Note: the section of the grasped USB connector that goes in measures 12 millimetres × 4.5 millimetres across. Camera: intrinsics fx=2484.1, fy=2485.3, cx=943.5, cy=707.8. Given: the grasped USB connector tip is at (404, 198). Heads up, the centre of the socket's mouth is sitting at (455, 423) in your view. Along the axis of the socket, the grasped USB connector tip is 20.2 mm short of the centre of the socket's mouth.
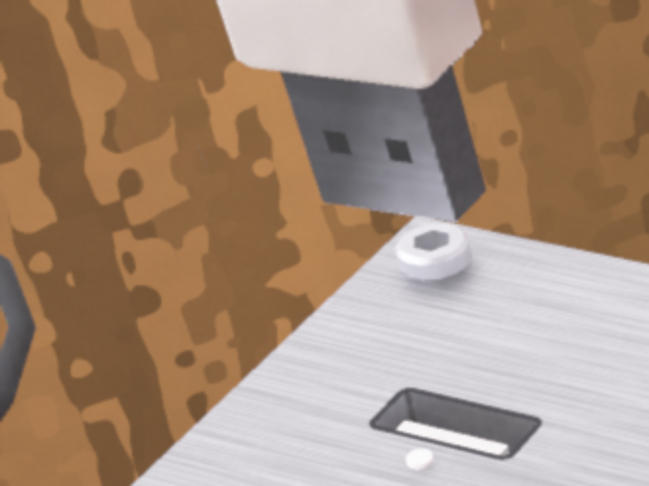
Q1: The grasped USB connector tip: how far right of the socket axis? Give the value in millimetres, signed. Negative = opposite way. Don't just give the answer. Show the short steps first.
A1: Tip at (404, 198), socket at (455, 423)
Gap along the axis ≈ 20.2 mm
Pushed straight in, it lands at (454, 418)
Its miss has a component of 0.2 px left
Scale that way ≈ 12.74 px/mm
Offset = 0.2 / 12.74 = 0.0 mm
=> 0.0
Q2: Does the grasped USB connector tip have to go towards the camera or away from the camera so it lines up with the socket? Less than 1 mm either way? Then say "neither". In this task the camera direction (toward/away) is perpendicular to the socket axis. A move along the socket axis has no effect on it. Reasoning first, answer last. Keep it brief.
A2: Tip at (404, 198), socket at (455, 423)
Gap along the axis ≈ 20.2 mm
Pushed straight in, it lands at (454, 418)
Its miss has a component of 5.4 px away from the camera
Scale that way ≈ 7.29 px/mm
Offset = 5.4 / 7.29 = 0.7 mm
=> neither
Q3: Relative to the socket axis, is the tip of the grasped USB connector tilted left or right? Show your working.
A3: Tip at (404, 198)
10 mm back along its center line: (368, 77)
If it were straight, that would be at (377, 76)
The difference has a component of 9.0 px left
At about 14.21 px/mm, that's 9.0 / 14.21 = 0.6 mm
Its upper end leans asin(0.6 / 10) = 3° that way, so its tip points right
=> right
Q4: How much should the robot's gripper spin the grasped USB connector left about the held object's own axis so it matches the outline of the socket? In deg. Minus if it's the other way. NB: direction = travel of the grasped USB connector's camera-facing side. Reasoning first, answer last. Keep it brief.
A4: Across its tip, its midline runs from (337, 188) to (473, 208)
Matched to the socket, that would run from (338, 188) to (473, 208)
So it's rolled about 0°
=> 0
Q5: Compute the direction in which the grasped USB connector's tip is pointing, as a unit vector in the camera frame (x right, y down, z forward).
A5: [0.11, 0.72, 0.68]
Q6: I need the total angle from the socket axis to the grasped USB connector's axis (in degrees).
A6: 4 deg
